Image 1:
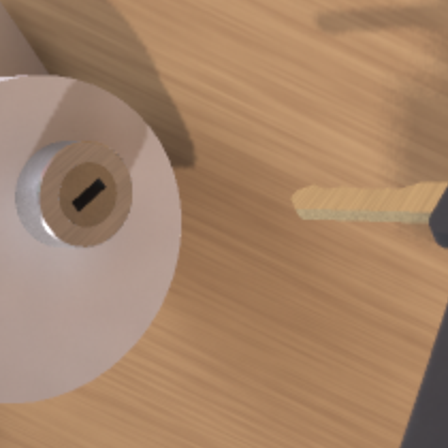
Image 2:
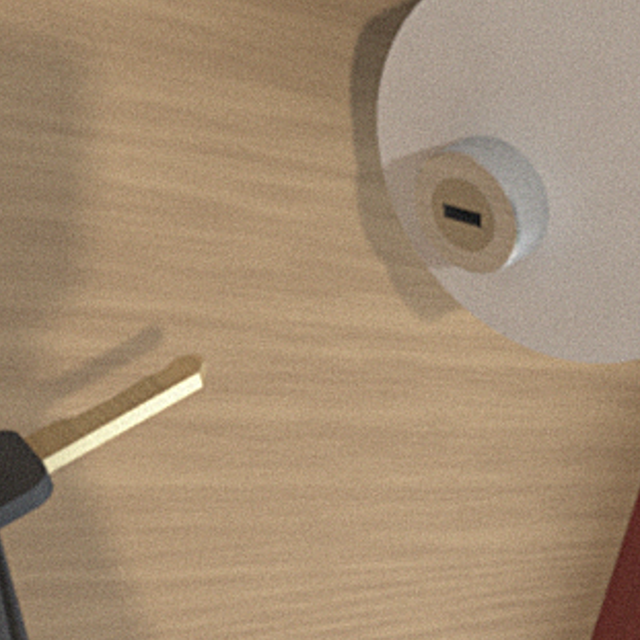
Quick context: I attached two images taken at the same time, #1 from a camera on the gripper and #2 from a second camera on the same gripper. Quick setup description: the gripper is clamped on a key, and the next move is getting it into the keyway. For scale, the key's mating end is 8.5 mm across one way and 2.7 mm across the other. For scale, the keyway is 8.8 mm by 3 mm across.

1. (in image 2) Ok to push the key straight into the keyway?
Yes. It's lined up and straight, so guide it straight in.
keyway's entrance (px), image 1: [88, 194]
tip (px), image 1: [296, 199]
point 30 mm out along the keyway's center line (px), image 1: [193, 197]
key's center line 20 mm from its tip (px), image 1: [383, 201]
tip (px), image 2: [201, 362]
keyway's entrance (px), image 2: [462, 215]
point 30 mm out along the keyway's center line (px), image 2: [326, 291]
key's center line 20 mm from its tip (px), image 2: [102, 418]
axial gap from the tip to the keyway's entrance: 56 mm
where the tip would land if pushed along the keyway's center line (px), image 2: [462, 215]
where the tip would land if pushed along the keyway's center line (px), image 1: [88, 194]
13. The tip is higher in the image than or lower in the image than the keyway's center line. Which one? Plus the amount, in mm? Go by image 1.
0 mm
